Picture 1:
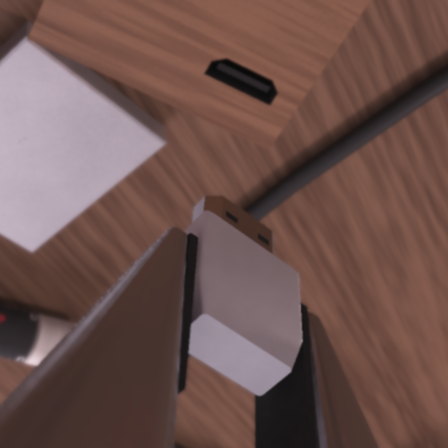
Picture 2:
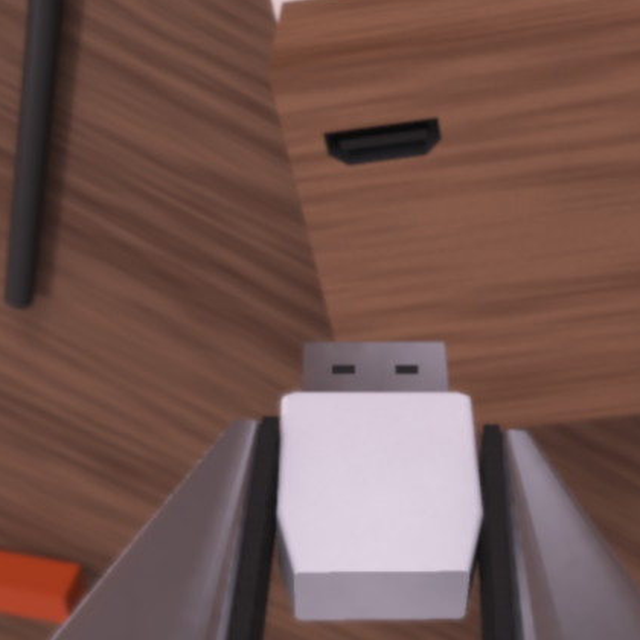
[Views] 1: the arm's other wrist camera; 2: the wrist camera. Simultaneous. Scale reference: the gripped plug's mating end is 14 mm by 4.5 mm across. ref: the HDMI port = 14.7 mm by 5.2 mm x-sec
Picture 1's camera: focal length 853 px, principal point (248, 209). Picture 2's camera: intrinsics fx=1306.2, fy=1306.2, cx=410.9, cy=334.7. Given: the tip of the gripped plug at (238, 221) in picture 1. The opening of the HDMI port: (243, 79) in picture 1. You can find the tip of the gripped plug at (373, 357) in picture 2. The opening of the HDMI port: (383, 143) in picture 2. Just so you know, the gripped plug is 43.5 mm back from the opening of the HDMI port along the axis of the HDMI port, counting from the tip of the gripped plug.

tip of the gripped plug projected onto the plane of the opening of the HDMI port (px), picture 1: (242, 80)
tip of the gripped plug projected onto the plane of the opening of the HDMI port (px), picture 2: (384, 141)
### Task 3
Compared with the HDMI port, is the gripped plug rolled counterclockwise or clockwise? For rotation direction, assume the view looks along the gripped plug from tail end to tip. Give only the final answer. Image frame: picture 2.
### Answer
clockwise
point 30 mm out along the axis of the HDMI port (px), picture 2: (377, 281)
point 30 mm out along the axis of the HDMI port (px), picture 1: (241, 169)
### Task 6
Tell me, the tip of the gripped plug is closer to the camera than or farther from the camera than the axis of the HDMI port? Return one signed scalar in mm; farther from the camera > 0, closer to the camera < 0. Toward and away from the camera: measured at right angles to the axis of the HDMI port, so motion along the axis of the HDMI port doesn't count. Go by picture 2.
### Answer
0
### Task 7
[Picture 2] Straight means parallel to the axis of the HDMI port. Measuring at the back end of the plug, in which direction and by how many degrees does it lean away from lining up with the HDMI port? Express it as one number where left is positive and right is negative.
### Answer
-3°
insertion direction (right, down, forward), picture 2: [0.01, -0.62, 0.79]
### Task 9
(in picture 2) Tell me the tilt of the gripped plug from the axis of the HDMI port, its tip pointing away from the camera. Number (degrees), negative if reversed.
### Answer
-3
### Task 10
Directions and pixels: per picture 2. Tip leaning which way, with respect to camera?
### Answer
Toward the camera.
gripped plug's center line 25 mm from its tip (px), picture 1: (234, 330)
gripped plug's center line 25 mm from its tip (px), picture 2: (379, 551)
